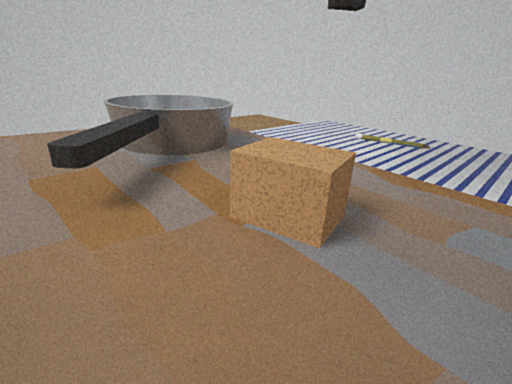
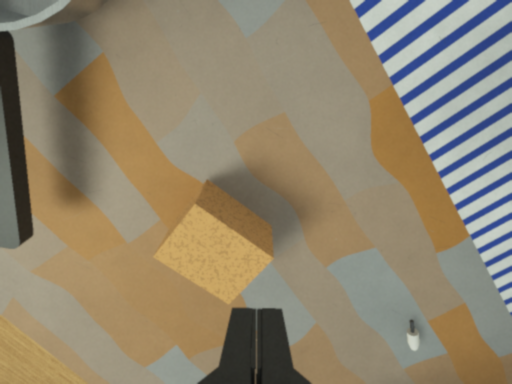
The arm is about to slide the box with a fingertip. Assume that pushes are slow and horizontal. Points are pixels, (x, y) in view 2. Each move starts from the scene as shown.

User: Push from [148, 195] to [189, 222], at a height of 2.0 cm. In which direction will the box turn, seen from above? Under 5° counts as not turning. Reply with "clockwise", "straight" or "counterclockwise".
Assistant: straight

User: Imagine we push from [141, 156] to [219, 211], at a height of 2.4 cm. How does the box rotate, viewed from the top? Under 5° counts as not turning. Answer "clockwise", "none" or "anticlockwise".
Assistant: clockwise

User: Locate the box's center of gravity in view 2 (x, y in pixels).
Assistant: [217, 239]

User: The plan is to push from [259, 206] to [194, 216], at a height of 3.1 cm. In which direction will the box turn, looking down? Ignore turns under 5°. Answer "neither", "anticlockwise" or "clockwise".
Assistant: anticlockwise

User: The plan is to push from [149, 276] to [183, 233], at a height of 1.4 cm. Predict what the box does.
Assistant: It slides, and turns clockwise by about 20° (seen from above).

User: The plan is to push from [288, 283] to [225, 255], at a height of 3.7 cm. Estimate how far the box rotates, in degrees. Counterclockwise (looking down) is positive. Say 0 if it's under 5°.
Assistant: 0
